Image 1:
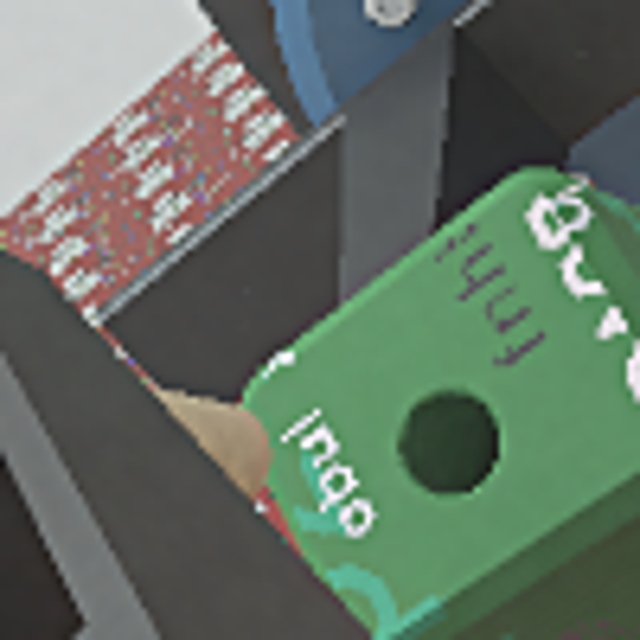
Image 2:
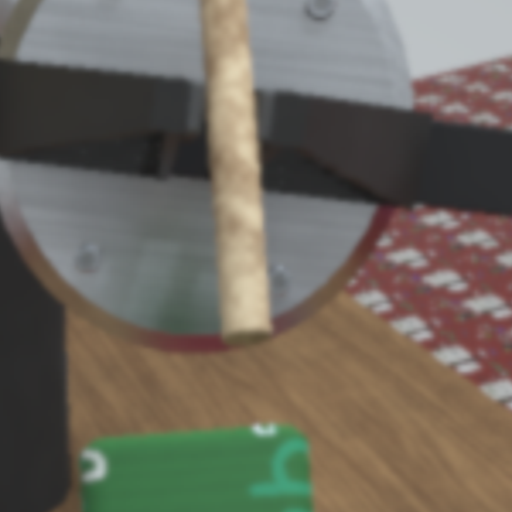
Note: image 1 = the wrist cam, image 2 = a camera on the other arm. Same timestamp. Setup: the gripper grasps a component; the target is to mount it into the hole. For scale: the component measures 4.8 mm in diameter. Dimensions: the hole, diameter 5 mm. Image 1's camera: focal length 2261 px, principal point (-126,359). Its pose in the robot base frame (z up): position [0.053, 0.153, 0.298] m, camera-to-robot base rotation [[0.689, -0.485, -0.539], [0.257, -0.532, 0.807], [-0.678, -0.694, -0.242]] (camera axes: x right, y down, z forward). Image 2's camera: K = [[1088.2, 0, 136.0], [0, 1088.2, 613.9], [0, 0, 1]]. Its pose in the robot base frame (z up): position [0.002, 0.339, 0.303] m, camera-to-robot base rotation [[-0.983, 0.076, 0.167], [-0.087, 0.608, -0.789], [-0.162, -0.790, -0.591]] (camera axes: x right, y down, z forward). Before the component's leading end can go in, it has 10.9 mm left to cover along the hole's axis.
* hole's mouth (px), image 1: (449,443)
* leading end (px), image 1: (225,458)
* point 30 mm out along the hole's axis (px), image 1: (61,353)
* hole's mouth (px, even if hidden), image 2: (199,453)
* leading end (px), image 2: (246,337)
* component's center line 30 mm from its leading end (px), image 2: (226,52)
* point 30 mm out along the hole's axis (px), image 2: (180,166)
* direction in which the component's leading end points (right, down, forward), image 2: [0.06, 0.99, -0.11]
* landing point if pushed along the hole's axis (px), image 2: (254,446)
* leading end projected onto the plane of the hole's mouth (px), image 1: (350,483)
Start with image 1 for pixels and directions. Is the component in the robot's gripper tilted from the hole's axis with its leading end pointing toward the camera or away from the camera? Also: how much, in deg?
0.0°
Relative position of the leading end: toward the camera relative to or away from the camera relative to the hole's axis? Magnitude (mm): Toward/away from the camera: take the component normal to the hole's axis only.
away, 4.7 mm
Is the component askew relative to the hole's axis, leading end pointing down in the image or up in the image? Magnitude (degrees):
0.0°
